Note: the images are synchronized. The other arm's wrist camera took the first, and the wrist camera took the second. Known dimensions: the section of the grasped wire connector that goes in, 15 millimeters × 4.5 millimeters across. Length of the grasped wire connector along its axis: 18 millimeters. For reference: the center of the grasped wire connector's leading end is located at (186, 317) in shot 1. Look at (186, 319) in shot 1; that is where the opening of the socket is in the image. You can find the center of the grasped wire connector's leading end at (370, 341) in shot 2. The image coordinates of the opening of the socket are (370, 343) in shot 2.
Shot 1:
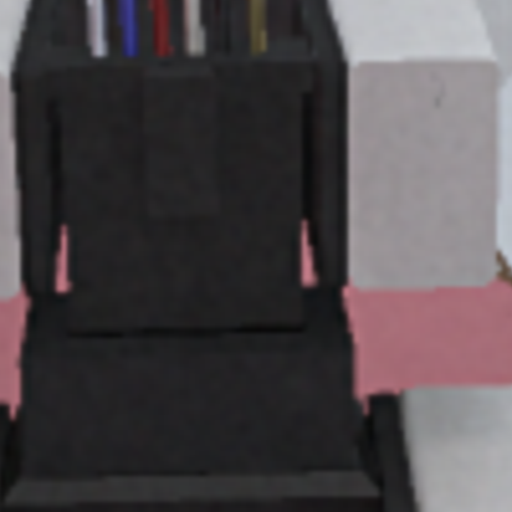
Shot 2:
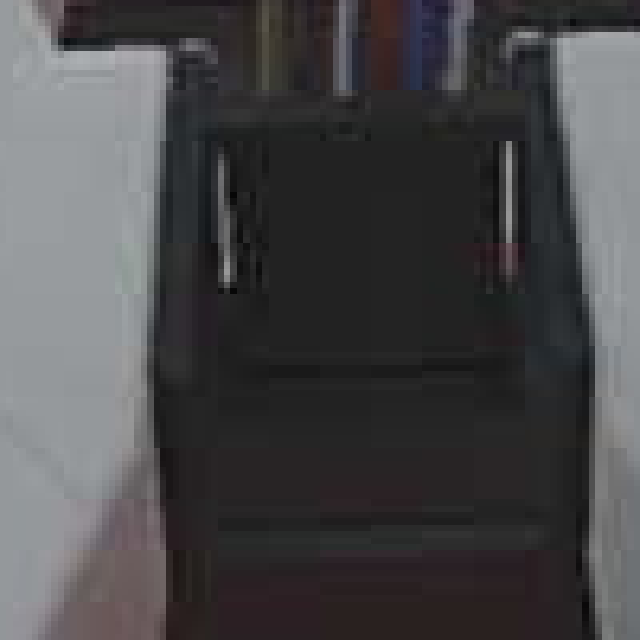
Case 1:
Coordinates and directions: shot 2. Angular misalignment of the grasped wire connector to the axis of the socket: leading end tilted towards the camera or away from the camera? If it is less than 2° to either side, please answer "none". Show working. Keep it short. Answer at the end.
Leading end at (370, 341)
10 mm back along its center line: (365, 206)
If it were straight, that would be at (365, 206)
The difference has a component of 0.0 px towards the camera
At about 12.48 px/mm, that's 0.0 / 12.48 = 0.0 mm
Its back end leans asin(0.0 / 10) = 0° that way
Answer: none
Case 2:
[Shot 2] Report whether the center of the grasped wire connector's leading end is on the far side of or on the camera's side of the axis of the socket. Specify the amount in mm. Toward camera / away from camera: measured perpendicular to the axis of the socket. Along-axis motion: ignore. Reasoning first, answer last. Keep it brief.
Shot 2: leading end at (370, 341), socket at (370, 343)
Shot 1: leading end at (186, 317), socket at (186, 319)
Let g be the gap along the axis, d the offset away from shot 2's camera, and s the offset to the right in shot 2
s ≈ 0.0 mm
In shot 2 it looks 0.1 mm out along the axis: 0.71 g + 0.7 d = 0.1
In shot 1 it looks 0.1 mm out along the axis: 0.91 g - 0.41 d = 0.1
Solving: g = 0.1 mm, d = 0.0 mm
Answer: 0.0 mm
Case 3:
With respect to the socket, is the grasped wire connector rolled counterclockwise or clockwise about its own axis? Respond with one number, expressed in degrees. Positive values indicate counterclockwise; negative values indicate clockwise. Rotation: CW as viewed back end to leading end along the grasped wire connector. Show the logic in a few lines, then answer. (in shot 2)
Across its leading end, its midline runs from (238, 345) to (502, 337)
Matched to the socket, that would run from (238, 345) to (502, 337)
So it's rolled about 0°
Answer: 0
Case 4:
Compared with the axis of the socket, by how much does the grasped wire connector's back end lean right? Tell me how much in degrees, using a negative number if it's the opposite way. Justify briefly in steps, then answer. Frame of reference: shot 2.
Leading end at (370, 341)
10 mm back along its center line: (365, 206)
If it were straight, that would be at (365, 206)
The difference has a component of 0.0 px left
At about 18.24 px/mm, that's 0.0 / 18.24 = 0.0 mm
Its back end leans asin(0.0 / 10) = 0° that way
Answer: 0
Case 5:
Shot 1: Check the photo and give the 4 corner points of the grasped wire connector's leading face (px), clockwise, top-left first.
(73, 306), (298, 300), (303, 329), (70, 335)
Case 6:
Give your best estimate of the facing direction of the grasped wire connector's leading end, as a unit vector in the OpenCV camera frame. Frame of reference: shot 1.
[0.03, 0.96, 0.28]
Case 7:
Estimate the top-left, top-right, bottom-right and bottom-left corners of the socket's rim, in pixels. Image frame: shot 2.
(237, 317), (501, 308), (507, 369), (235, 378)
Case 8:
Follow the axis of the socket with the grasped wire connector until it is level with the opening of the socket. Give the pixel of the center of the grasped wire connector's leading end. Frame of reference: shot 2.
(370, 343)
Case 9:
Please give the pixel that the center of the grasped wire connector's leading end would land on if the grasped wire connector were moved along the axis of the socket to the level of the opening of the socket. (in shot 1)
(186, 319)
